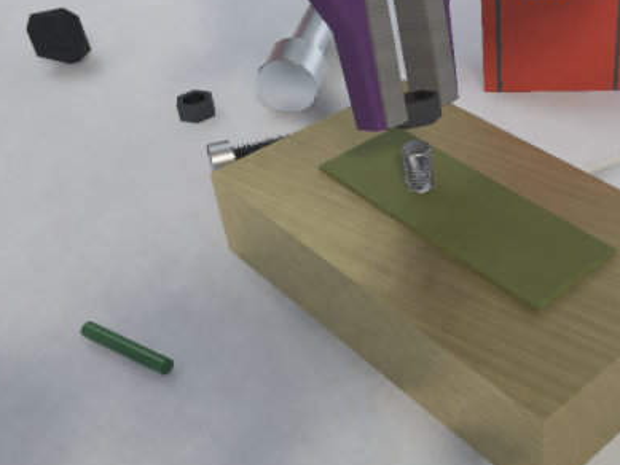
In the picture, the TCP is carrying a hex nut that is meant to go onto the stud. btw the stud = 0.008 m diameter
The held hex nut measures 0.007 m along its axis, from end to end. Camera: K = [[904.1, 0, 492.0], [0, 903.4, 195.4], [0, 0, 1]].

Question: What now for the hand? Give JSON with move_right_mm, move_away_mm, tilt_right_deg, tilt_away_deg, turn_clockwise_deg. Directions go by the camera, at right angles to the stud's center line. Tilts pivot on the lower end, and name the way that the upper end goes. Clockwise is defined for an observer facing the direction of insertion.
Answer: {"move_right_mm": -0.3, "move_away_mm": -1.2, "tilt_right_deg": 5, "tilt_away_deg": -17, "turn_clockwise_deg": 0}
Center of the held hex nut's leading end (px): (415, 121)
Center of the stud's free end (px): (416, 147)
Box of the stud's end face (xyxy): [402, 139, 430, 155]
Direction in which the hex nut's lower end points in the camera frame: [0.13, 0.93, 0.34]
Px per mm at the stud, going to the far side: 2.0
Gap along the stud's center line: 7.5 mm
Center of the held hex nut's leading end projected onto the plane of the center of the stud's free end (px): (417, 144)
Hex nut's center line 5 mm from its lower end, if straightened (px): (414, 105)
